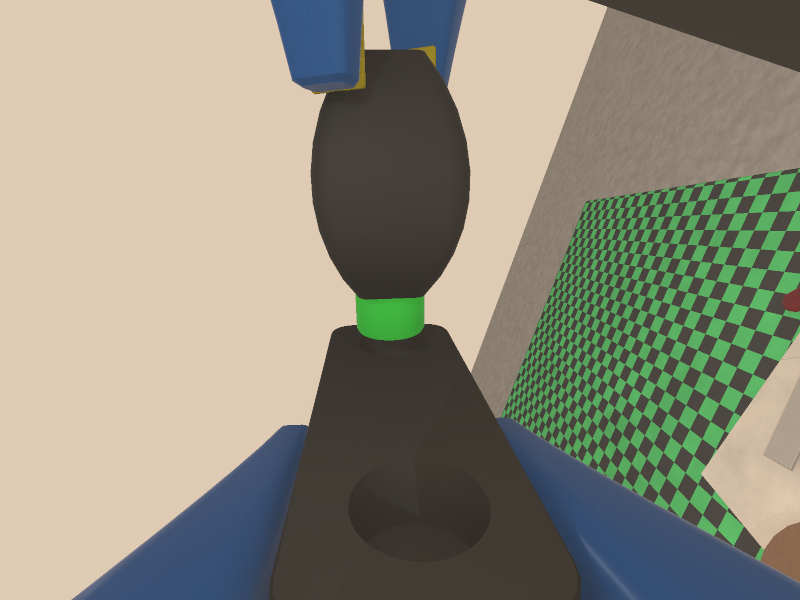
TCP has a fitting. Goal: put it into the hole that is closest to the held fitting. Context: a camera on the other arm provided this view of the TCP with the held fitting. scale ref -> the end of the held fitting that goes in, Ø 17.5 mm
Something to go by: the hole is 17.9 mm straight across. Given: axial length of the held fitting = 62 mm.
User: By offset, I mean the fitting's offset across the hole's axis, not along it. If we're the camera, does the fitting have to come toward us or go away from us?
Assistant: toward us
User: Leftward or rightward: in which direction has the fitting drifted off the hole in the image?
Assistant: Leftward
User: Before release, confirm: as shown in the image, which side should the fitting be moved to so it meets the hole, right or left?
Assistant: Right
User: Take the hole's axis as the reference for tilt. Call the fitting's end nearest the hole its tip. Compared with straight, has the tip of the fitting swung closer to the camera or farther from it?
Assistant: farther
